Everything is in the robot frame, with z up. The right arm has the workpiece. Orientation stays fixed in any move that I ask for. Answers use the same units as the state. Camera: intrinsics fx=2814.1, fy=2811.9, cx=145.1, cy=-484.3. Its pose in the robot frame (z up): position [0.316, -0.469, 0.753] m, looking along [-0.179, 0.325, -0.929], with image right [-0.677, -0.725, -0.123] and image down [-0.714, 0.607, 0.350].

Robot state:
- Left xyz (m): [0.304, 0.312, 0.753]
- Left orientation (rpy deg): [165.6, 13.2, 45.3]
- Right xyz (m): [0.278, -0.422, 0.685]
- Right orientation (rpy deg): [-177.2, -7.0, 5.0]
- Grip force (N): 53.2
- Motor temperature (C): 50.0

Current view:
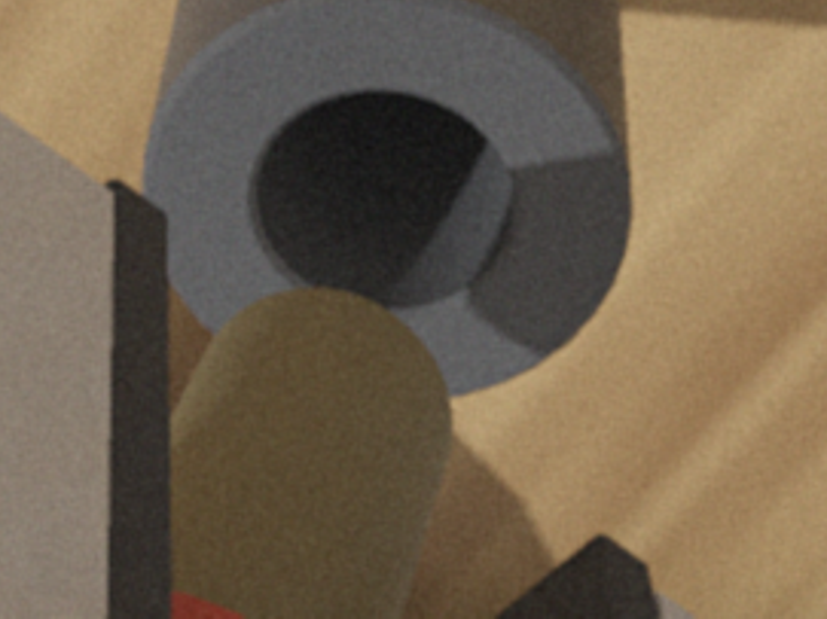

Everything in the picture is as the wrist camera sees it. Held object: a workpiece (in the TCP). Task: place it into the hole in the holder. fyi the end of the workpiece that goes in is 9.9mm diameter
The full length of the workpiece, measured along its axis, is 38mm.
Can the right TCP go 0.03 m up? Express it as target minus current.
[0.000, 0.000, 0.030]
